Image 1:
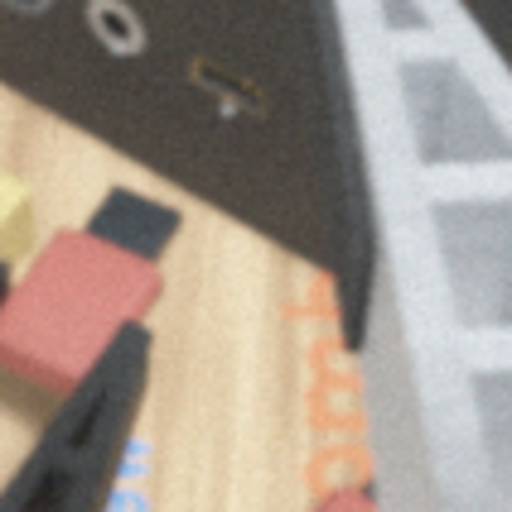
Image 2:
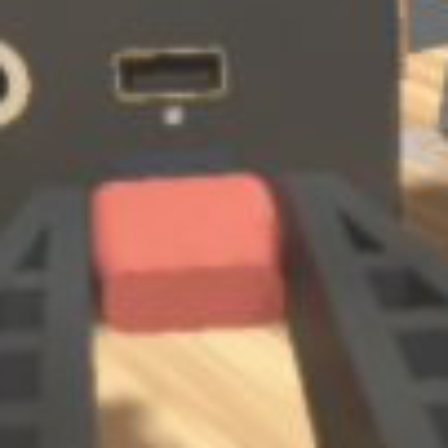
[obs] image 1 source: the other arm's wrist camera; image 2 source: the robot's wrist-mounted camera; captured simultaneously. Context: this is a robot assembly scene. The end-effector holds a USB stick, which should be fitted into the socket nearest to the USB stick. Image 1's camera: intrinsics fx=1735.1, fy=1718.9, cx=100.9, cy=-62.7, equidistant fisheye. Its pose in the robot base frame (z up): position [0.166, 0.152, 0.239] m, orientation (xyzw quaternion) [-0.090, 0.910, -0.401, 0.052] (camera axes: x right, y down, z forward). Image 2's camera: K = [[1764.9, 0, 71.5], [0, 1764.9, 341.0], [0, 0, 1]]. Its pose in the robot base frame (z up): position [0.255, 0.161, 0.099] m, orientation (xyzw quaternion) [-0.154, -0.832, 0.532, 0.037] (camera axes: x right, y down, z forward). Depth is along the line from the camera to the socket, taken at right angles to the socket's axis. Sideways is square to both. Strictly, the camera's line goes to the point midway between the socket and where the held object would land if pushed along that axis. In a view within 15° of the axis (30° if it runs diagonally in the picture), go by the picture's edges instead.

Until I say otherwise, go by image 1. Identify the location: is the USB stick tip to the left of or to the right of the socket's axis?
right
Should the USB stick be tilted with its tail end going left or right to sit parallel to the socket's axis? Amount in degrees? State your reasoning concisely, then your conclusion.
Tip at (148, 204)
30 mm back along its center line: (50, 345)
If it were straight, that would be at (21, 330)
The difference has a component of 30.7 px right
At about 6.9 px/mm, that's 30.7 / 6.9 = 4.4 mm
Its tail end leans asin(4.4 / 30) = 8° that way, so its tip points left
So: left, 8 degrees
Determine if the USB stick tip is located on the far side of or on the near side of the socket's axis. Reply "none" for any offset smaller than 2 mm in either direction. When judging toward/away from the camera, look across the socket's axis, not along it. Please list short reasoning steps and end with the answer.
Image 1: tip at (148, 204), socket at (229, 87)
Image 2: tip at (172, 170), socket at (170, 73)
Let g be the gap along the axis, d the offset away from image 1's camera, and s the offset to the right in image 1
s ≈ 4.1 mm
In image 1 it looks 21.6 mm out along the axis: 0.83 g + 0.56 d - 0.01 s = 21.6
In image 2 it looks 9.7 mm out along the axis: 0.33 g + 0.94 d + 0.04 s = 9.7
Solving: g = 25.2 mm, d = 1.3 mm
So: none
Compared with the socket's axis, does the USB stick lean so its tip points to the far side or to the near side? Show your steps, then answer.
If it were straight, the USB stick would be seen about 60° from end-on
It's seen about 56° from end-on
Its tail end leans 60 - 56 = 4° to the near side, so its tip points to the far side
So: far side
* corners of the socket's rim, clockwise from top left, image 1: (198, 59), (262, 94), (261, 115), (197, 80)
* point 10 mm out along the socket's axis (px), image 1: (192, 124)
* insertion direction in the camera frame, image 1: [0.63, -0.54, 0.57]
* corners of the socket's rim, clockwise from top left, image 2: (116, 56), (220, 50), (223, 91), (120, 96)
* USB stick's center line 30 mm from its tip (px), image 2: (190, 279)
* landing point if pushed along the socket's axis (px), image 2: (196, 96)
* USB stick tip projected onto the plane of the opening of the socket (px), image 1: (244, 108)
